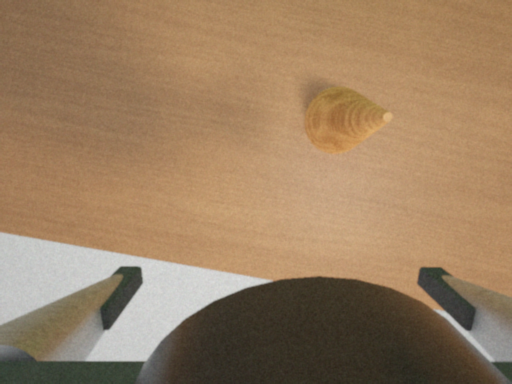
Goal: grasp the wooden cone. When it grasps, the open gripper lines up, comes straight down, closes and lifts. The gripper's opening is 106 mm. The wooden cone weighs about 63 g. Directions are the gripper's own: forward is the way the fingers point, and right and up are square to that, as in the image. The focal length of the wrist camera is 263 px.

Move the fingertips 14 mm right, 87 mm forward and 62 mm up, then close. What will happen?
A finger hits the wooden cone on the way in.

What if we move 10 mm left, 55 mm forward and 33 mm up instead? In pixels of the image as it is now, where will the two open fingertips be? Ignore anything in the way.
(159, 168) and (349, 169)

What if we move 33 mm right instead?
(227, 275) and (501, 275)
